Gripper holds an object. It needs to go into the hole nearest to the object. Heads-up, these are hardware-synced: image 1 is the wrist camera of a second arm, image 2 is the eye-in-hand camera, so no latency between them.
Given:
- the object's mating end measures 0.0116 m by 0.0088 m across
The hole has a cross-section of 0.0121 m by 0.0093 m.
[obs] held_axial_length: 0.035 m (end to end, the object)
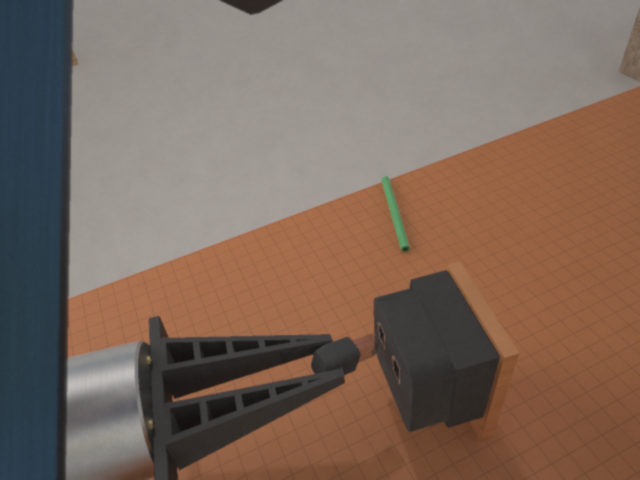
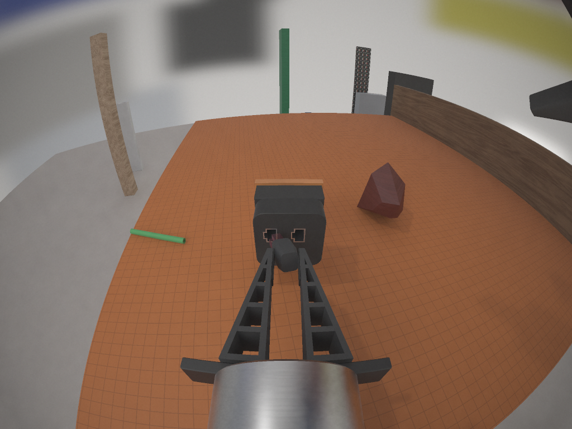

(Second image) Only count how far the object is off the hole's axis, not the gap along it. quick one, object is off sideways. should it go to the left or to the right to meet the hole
to the left
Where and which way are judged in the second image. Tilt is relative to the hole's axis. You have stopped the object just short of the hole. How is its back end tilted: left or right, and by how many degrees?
Right, 15°
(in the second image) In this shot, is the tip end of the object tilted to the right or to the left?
It's tilted to the left.
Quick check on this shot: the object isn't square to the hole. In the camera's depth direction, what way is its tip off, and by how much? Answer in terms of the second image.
Away from the camera, 18°
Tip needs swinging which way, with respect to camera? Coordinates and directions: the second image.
Toward the camera.
